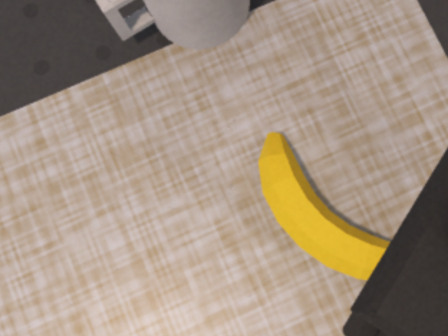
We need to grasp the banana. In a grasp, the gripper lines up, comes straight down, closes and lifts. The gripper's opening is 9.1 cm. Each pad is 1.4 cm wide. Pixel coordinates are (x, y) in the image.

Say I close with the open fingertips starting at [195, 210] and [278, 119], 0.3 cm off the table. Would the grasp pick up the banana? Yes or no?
No
